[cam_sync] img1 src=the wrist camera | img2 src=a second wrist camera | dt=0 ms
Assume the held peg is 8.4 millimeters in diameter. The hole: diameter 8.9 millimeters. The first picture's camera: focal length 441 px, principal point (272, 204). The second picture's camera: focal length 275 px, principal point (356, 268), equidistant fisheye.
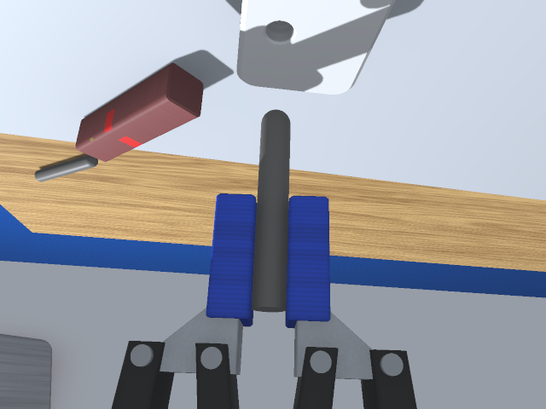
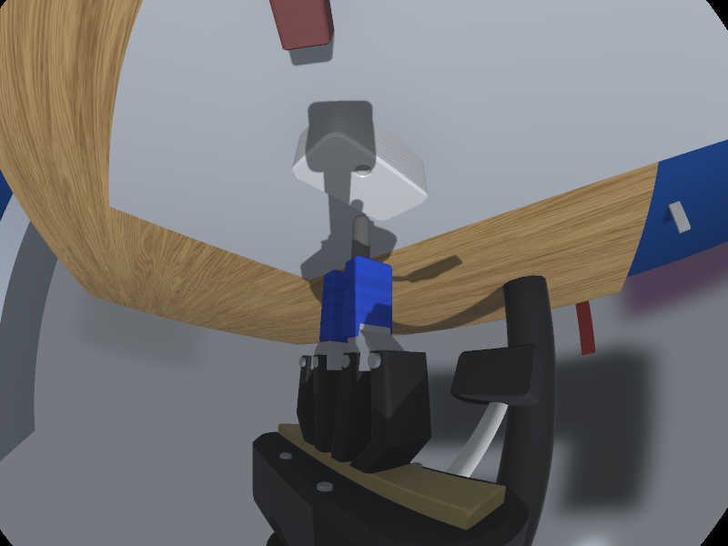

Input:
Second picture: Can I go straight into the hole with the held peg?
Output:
Yes. It's lined up and straight, so slide it straight in.
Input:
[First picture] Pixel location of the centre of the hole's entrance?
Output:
(279, 33)
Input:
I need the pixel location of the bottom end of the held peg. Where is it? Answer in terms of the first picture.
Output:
(276, 112)
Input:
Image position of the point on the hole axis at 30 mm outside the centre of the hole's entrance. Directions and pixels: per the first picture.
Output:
(276, 115)
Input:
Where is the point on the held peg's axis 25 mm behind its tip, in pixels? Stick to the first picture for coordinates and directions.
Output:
(273, 192)
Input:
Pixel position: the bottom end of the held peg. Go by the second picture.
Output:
(361, 216)
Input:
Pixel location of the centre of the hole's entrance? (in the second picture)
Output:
(362, 171)
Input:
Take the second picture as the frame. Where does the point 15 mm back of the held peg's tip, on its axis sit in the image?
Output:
(361, 243)
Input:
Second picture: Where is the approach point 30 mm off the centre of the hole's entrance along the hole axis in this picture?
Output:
(361, 217)
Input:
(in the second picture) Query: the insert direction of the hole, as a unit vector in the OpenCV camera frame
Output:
[0.03, -0.93, 0.37]
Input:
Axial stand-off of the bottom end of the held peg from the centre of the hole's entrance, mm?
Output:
29.0 mm
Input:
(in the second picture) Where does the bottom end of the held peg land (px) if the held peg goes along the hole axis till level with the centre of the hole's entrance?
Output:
(363, 171)
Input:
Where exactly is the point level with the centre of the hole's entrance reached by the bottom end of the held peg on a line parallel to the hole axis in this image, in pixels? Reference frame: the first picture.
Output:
(279, 33)
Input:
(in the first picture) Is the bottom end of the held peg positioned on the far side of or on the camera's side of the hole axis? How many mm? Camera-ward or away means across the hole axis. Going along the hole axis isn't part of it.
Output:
0.1 mm to the camera's side
